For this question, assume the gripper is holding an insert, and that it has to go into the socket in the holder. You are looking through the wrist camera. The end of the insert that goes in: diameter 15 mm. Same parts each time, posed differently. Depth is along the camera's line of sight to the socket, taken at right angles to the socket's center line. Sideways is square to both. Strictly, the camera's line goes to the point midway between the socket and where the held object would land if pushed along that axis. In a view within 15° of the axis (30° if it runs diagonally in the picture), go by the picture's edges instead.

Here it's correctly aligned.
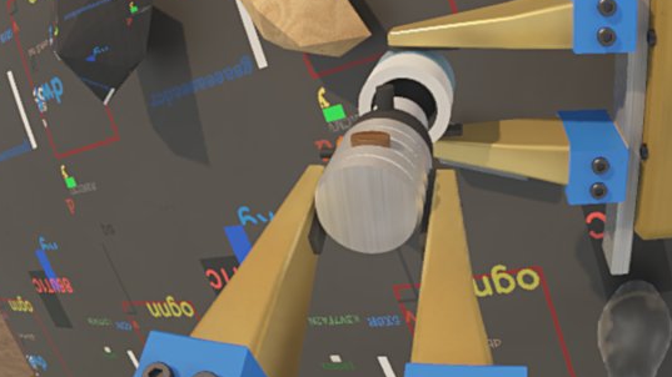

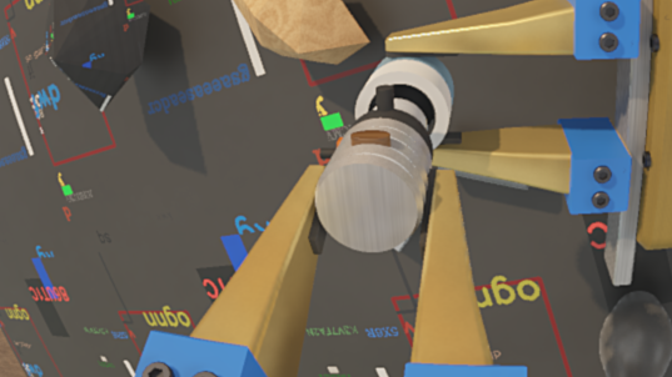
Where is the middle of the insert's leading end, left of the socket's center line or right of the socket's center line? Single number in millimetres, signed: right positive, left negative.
0
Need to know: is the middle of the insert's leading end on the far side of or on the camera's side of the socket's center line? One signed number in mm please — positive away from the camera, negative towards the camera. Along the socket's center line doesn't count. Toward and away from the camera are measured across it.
0
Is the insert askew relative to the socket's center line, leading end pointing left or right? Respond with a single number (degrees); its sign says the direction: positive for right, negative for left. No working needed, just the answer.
0
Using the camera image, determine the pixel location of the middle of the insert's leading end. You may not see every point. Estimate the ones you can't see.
(398, 125)

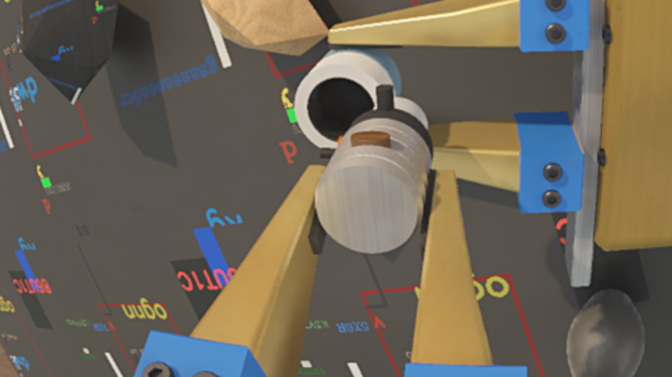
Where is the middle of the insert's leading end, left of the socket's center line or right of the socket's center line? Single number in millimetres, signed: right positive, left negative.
15
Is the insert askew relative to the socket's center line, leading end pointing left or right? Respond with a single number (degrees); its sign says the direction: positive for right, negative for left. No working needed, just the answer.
0
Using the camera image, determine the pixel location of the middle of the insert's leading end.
(398, 124)

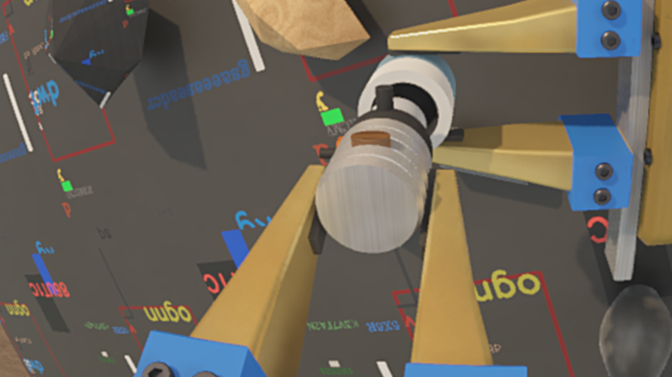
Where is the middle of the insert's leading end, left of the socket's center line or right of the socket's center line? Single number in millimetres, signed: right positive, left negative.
-1
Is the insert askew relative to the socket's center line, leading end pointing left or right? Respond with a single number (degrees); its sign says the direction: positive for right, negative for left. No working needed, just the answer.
0
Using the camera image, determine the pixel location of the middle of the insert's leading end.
(397, 124)

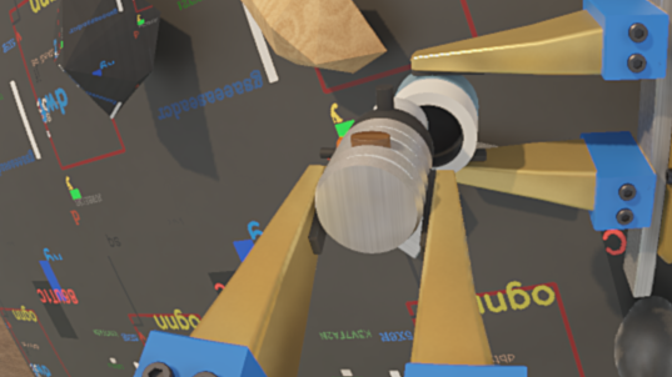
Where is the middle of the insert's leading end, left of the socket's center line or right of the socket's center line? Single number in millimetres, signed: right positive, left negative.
-9
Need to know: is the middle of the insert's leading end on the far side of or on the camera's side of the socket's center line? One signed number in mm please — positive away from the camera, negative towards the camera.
-3
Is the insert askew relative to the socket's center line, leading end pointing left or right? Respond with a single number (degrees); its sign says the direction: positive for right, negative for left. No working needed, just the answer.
0
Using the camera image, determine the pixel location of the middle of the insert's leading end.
(398, 124)
